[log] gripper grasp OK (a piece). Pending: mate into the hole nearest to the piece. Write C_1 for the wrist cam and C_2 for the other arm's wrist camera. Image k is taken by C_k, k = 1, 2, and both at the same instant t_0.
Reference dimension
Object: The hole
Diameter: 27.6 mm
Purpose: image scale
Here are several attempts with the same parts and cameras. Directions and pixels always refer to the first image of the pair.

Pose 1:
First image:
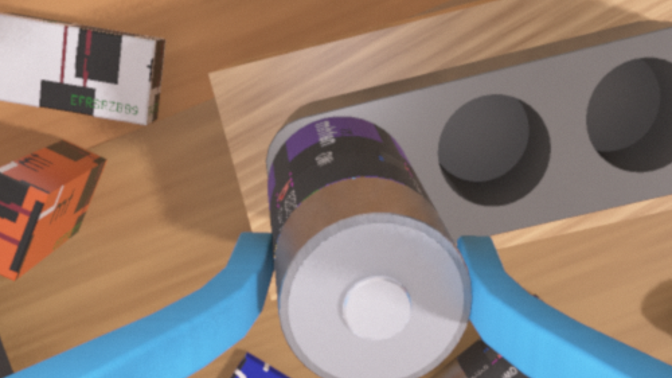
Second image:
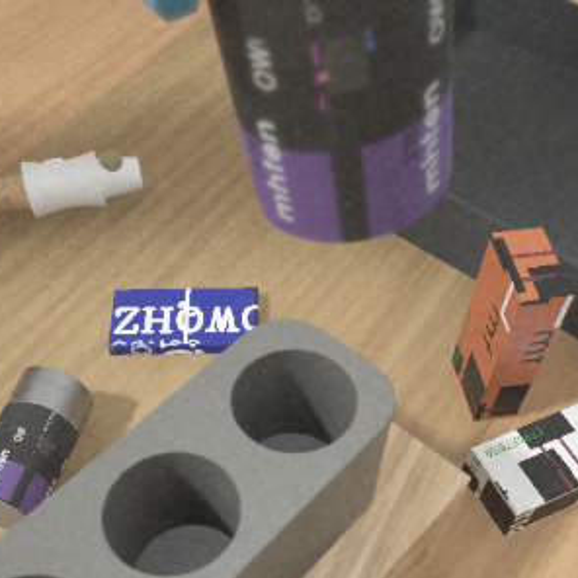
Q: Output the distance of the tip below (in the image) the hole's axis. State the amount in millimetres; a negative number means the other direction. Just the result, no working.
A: -12

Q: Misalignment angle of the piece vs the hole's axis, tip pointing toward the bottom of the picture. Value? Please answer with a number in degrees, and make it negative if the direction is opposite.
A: -8
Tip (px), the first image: [339, 186]
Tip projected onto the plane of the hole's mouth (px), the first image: [349, 137]
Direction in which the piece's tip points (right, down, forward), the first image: [-0.10, -0.40, 0.91]

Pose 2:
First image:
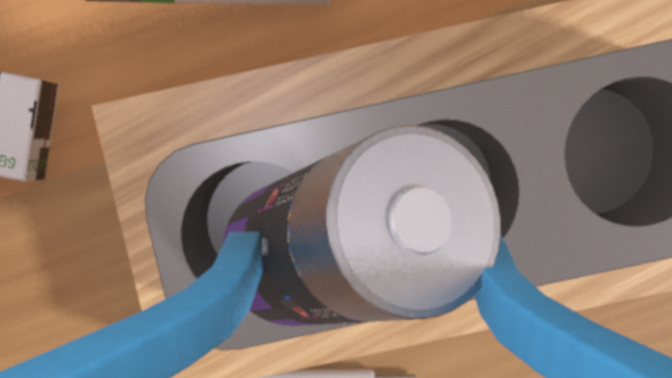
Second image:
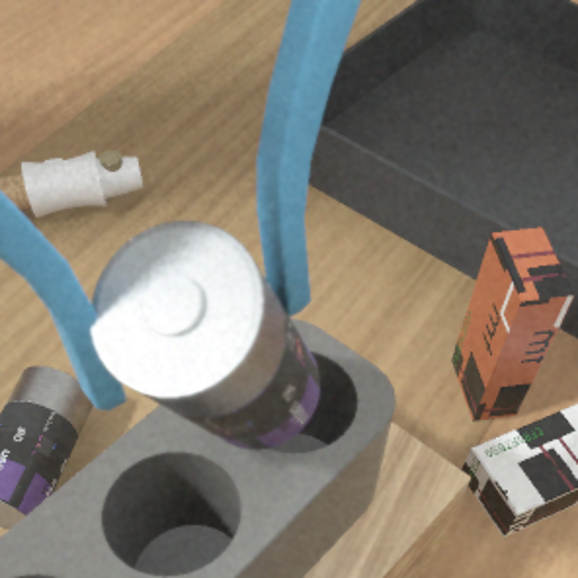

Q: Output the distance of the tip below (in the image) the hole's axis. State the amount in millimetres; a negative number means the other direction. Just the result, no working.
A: 3

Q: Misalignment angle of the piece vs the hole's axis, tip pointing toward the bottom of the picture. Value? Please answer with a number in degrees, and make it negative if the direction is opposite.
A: 11
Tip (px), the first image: [290, 254]
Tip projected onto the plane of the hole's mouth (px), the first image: [292, 250]
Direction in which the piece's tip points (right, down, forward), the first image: [-0.39, 0.07, 0.92]

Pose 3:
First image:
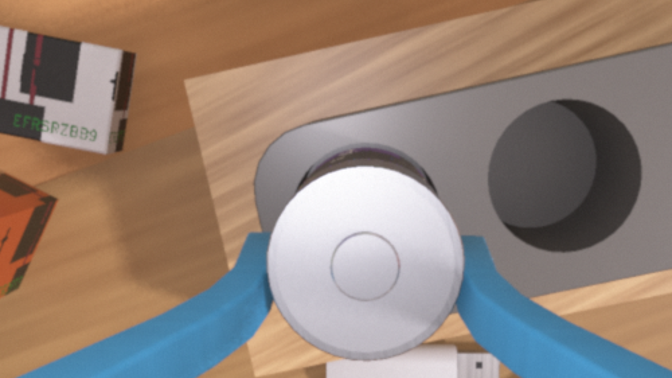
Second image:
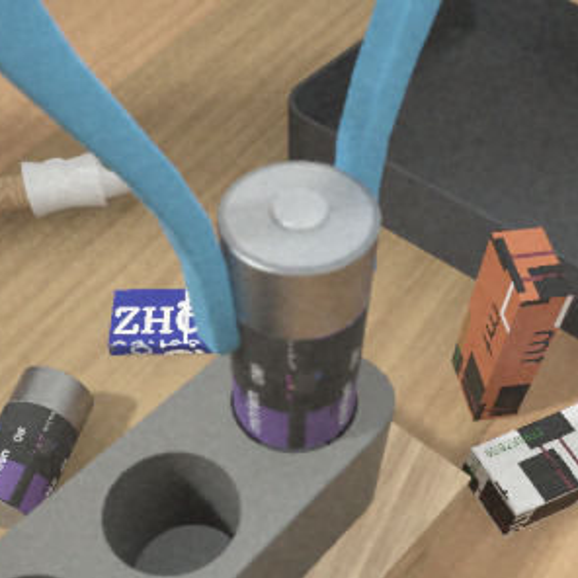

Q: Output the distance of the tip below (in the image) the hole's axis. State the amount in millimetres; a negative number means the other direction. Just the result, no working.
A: 0

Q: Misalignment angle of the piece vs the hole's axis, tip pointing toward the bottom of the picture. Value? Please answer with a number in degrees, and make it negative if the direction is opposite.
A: 0
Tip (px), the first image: [366, 219]
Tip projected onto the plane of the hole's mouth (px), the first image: [366, 218]
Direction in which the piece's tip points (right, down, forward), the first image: [0.03, -0.18, 0.98]
